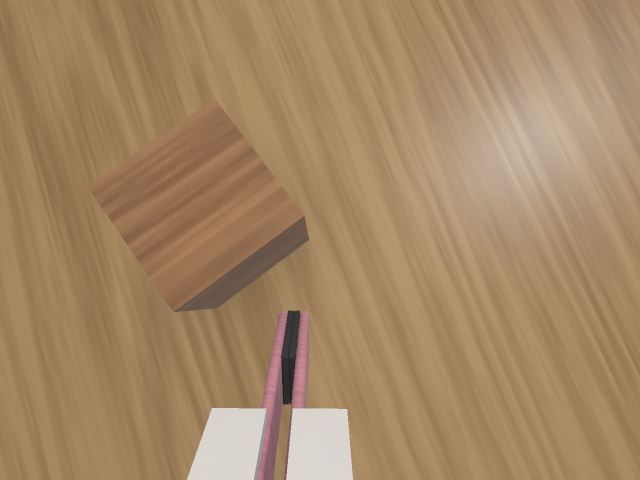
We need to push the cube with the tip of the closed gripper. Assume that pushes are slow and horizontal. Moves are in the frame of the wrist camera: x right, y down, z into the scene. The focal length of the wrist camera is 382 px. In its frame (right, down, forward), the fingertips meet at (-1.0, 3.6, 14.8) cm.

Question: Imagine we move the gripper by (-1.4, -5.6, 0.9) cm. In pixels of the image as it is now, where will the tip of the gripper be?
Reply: (261, 190)

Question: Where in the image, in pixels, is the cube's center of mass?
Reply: (216, 217)

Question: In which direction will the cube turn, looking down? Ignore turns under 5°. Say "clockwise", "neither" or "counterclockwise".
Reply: counterclockwise
